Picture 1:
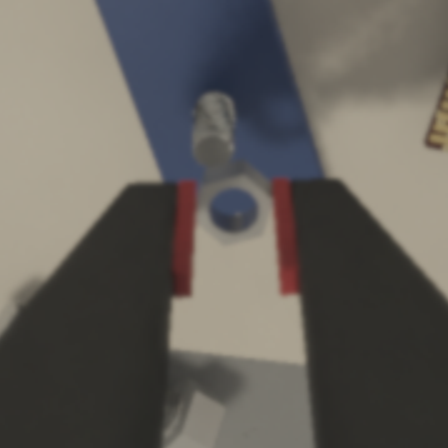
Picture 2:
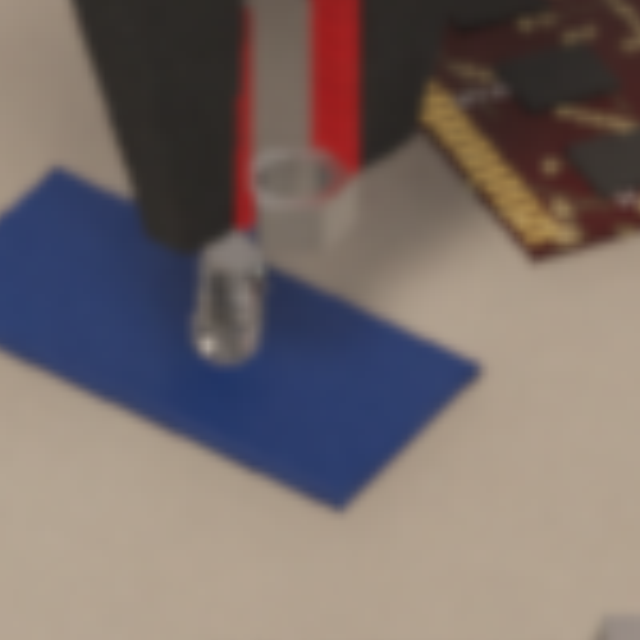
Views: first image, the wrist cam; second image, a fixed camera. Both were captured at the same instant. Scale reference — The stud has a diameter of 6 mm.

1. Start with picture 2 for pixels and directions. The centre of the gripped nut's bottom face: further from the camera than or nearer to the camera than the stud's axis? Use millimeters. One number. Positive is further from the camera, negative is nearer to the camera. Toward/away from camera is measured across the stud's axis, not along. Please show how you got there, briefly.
Picture 2: leading end at (294, 226), stud at (236, 249)
Picture 1: leading end at (233, 192), stud at (213, 151)
Let g be the gap along the axis, d the offset away from picture 2's camera, and s the offset to the right in picture 2
s ≈ 5.0 mm
In picture 2 it looks 2.6 mm out along the axis: 0.78 g + 0.63 d = 2.6
In picture 1 it looks 5.7 mm out along the axis: 0.56 g - 0.61 d + 0.57 s = 5.7
Solving: g = 4.1 mm, d = -0.9 mm
So: -0.9
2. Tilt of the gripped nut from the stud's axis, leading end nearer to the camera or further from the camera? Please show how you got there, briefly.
If it were straight, the gripped nut would be seen about 51° from end-on
It's seen about 58° from end-on
Its back end leans 58 - 51 = 7° further from the camera, so its leading end points nearer to the camera
So: nearer
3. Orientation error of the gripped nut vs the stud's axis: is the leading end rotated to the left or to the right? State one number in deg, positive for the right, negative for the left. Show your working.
Leading end at (294, 226)
10 mm back along its center line: (293, 132)
If it were straight, that would be at (303, 139)
The difference has a component of 10.7 px to the left
At about 11.15 px/mm, that's 10.7 / 11.15 = 1.0 mm
Its back end leans asin(1.0 / 10) = 6° that way, so its leading end points to the right
So: 6
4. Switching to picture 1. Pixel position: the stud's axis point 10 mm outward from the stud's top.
(211, 193)
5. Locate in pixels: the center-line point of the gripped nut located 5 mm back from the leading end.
(233, 210)
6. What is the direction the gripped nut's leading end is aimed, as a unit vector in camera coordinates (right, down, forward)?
[-0.03, -0.27, 0.96]
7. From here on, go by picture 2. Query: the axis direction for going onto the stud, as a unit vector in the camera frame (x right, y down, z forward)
[-0.14, 0.83, 0.54]
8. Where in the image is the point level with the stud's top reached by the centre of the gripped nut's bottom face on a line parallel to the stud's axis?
(290, 261)
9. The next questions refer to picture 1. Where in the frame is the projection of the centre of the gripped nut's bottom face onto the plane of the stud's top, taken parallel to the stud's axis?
(233, 175)
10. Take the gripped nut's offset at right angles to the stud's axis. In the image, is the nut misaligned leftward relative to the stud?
No
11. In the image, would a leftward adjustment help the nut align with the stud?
Yes
